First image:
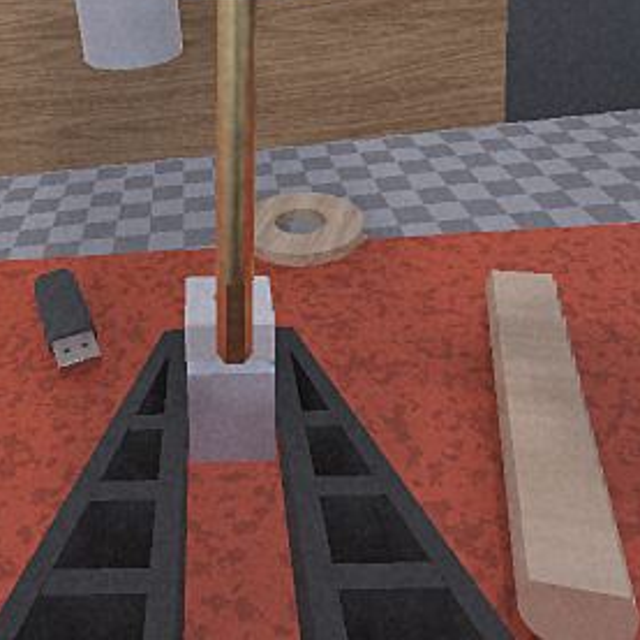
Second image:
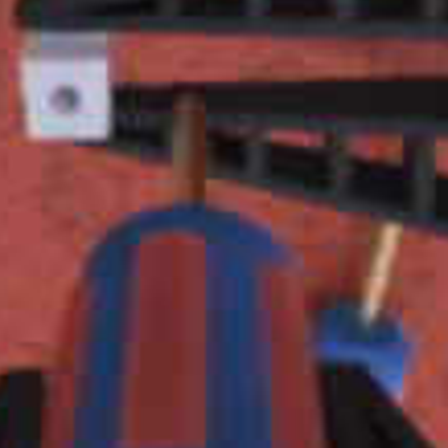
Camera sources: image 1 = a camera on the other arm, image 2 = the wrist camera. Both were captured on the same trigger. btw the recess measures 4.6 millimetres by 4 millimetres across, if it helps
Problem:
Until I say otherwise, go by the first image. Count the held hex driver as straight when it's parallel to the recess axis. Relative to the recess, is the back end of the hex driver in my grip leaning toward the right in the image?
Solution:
Yes

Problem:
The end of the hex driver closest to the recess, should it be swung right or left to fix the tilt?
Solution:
It should be swung right.

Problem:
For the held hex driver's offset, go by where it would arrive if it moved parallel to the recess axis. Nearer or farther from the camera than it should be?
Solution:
nearer

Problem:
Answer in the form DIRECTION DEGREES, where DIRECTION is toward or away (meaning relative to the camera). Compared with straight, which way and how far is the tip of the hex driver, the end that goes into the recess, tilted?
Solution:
toward 2.3

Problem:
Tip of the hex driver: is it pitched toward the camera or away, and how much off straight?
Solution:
Toward, 2.3°
